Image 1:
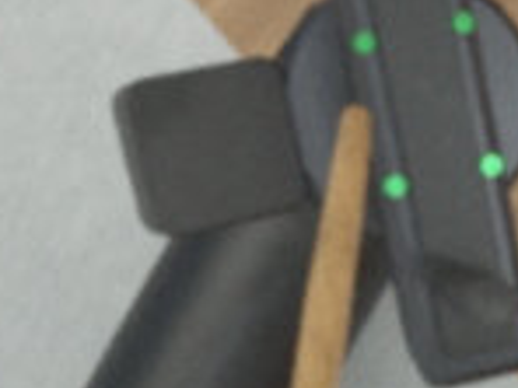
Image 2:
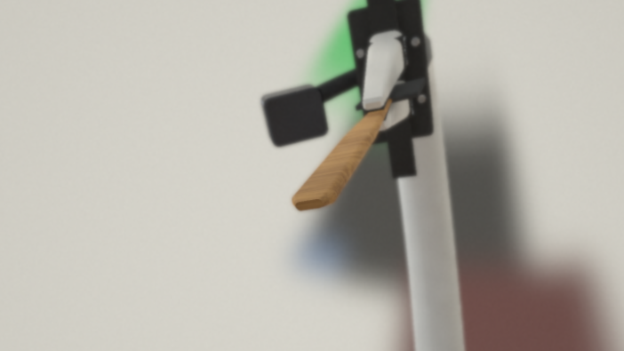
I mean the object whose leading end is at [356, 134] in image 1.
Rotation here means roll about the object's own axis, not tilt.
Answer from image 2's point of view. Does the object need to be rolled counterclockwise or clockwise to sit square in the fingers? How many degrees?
Clockwise, 3.7°
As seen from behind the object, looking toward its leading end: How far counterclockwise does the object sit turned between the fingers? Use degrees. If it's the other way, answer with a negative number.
-3.7
